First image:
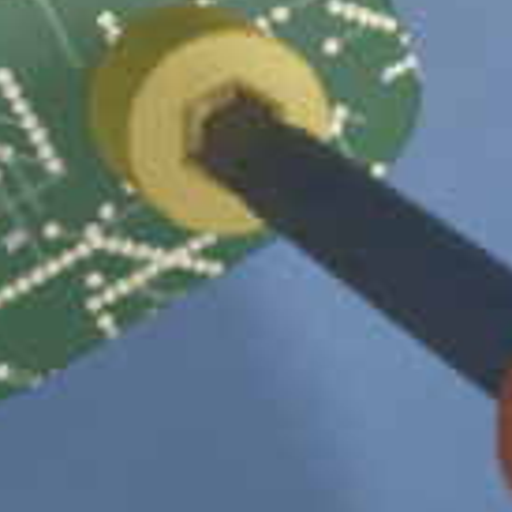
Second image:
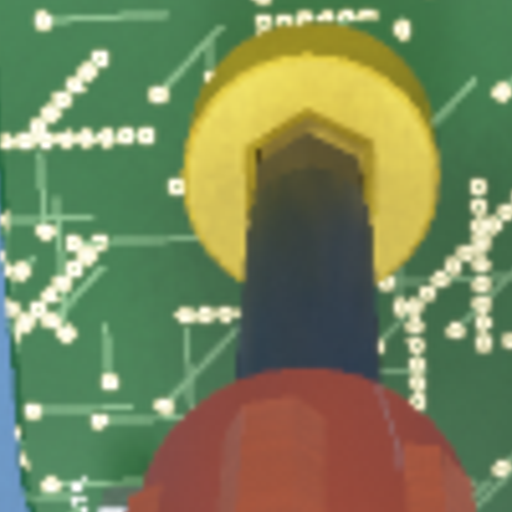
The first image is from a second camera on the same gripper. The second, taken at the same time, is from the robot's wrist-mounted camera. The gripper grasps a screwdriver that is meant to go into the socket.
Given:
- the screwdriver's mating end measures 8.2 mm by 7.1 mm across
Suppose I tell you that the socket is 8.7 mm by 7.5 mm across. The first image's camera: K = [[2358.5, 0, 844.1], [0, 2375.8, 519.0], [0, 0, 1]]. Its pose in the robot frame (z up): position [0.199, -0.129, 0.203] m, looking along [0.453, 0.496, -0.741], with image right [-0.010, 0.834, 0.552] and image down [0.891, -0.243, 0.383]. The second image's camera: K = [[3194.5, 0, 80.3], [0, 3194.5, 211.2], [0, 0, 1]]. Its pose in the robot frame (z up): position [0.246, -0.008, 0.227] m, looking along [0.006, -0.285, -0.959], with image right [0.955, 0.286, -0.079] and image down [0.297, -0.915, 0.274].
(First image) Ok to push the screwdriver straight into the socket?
Yes. It's lined up and straight, so guide it straight in.
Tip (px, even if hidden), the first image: [237, 141]
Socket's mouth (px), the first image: [233, 135]
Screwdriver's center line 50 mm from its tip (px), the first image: [506, 335]
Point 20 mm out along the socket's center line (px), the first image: [324, 202]
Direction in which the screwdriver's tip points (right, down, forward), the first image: [-0.56, -0.38, 0.73]
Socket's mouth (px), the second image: [310, 181]
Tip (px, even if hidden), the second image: [310, 188]
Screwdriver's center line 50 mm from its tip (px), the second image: [307, 428]
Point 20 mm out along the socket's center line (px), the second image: [307, 264]
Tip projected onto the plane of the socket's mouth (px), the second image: [310, 182]
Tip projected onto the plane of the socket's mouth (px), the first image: [231, 136]
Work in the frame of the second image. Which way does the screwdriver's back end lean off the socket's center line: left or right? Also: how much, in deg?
Right, 0.4°
